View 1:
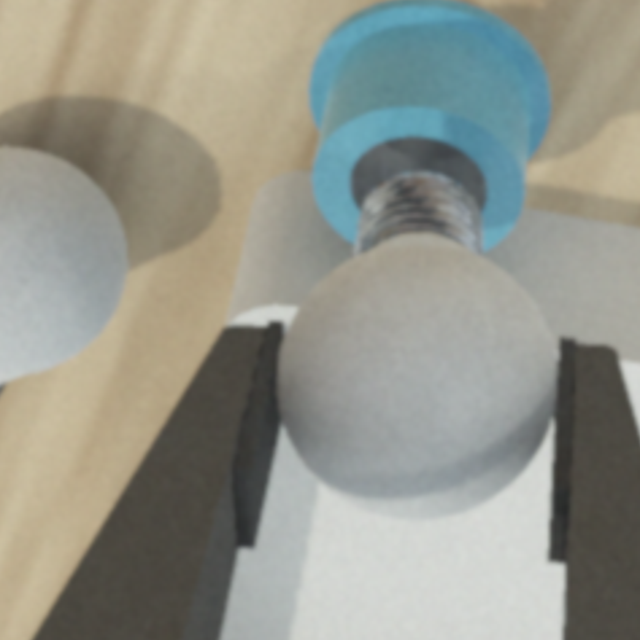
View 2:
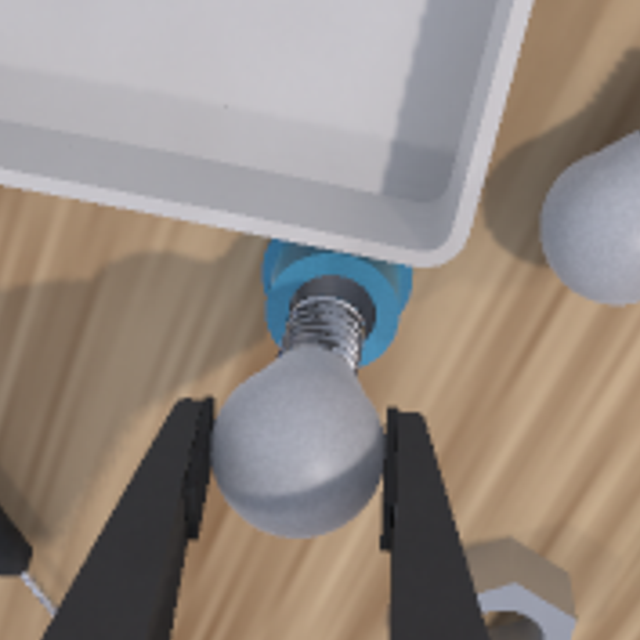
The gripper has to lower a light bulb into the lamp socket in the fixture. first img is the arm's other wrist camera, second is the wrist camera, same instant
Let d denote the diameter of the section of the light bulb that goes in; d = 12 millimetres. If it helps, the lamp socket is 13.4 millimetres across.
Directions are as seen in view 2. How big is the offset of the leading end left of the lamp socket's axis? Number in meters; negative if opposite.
0.0005
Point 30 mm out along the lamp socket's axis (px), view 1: (388, 421)
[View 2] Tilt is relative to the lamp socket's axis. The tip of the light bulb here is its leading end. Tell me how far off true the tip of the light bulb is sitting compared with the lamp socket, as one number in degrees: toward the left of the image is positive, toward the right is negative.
-4°
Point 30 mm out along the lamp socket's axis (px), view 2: (318, 421)
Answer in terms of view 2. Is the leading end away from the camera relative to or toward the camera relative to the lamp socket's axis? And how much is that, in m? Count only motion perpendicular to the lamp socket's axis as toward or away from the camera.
Toward, 0.0004 m
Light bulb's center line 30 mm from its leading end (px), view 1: (418, 408)
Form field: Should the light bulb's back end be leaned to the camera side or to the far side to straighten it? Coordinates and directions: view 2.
The back end should be leaned 13° to the camera side.
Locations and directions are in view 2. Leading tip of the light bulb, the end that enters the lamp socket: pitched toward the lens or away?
Toward the lens
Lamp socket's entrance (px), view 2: (332, 314)
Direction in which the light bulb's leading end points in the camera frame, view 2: [0.06, -0.67, 0.74]
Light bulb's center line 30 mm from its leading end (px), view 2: (293, 471)
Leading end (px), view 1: (420, 222)
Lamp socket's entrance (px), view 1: (418, 188)
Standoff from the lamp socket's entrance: 0.0042 m
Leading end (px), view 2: (327, 324)
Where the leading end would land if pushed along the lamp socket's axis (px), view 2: (329, 311)
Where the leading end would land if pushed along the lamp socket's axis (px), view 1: (424, 192)
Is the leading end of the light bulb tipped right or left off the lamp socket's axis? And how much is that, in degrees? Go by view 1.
Left, 3°
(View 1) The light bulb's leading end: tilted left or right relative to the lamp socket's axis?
Left
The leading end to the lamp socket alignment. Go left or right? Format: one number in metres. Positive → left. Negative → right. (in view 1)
0.0005
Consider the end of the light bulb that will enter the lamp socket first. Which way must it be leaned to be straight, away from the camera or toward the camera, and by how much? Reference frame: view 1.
Toward the camera, 13°
